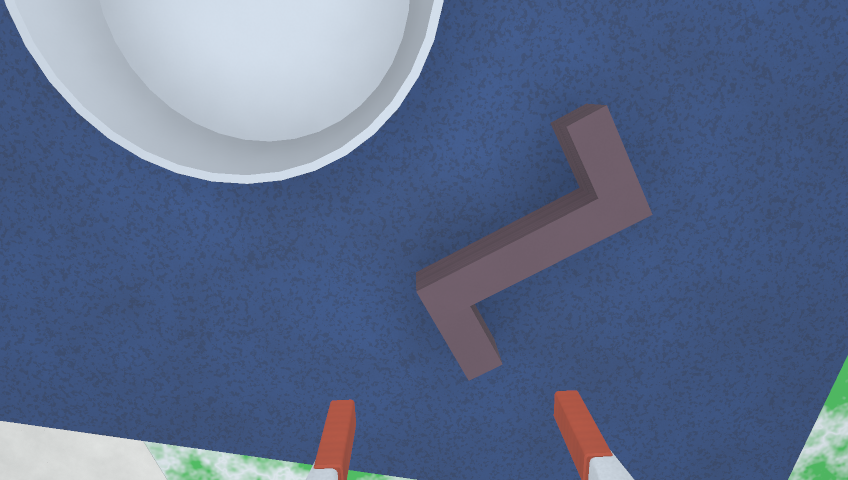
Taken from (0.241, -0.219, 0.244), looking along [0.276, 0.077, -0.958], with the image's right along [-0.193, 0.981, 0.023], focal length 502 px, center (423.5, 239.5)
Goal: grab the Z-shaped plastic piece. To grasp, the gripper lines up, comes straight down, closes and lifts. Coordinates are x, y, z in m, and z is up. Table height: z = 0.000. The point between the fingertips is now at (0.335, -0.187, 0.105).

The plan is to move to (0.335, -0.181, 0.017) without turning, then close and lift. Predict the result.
It's held firmly, and lifts cleanly.

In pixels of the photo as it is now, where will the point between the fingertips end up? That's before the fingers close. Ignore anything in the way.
(451, 301)

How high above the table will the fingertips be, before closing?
0.017 m

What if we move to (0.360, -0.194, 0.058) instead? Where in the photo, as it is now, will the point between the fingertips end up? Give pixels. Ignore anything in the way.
(416, 390)

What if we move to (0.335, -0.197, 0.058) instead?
(420, 335)

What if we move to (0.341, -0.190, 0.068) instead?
(435, 364)
